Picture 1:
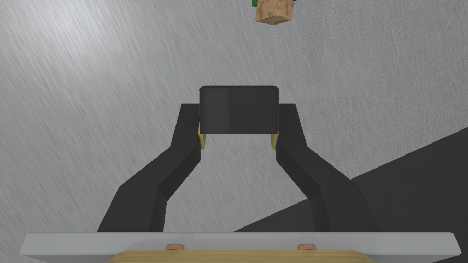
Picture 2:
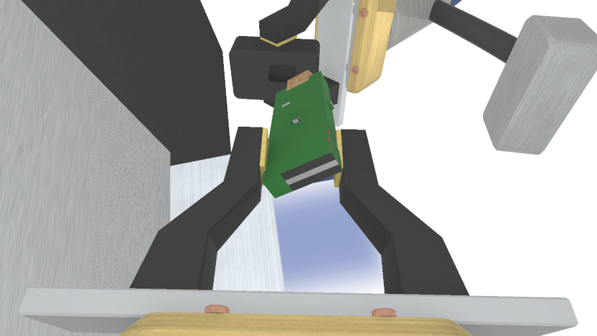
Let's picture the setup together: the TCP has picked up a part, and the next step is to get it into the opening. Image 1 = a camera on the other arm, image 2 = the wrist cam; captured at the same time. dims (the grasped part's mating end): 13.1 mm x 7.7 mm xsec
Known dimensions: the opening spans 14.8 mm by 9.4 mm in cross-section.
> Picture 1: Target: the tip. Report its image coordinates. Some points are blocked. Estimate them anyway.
(274,20)

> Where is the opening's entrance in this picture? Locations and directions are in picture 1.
(245,88)

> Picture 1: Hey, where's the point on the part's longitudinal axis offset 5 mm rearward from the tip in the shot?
(275,5)

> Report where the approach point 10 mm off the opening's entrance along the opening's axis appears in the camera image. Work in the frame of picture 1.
(245,62)

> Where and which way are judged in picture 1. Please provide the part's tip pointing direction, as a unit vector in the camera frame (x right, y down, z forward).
[-0.10, 0.99, 0.14]

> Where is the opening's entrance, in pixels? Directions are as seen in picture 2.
(283,74)

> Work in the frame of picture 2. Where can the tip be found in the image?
(301,82)

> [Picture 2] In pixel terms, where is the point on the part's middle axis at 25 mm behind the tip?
(301,111)

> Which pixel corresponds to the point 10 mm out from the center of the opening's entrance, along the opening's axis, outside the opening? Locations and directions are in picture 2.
(281,85)

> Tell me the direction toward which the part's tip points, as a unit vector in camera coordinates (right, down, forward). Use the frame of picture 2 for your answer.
[0.01, -0.62, 0.78]

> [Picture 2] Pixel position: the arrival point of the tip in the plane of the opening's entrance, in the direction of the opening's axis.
(304,57)

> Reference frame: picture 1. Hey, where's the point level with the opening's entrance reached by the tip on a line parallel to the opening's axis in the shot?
(273,86)

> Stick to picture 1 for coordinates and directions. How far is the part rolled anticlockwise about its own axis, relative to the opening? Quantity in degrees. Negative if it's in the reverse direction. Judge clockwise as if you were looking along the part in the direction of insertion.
30

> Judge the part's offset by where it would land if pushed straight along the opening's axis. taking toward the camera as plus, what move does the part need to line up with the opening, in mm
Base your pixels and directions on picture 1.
-9 mm

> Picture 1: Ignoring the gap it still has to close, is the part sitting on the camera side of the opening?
Yes

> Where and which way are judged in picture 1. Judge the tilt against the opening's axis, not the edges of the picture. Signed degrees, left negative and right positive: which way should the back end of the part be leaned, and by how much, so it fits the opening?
-6°

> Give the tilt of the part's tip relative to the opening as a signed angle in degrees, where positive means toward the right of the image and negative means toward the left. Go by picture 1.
-6°

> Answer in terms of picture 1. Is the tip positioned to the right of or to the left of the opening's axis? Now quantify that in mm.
right, 10 mm

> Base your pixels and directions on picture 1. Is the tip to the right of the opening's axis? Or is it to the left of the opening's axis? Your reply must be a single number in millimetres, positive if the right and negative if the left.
10
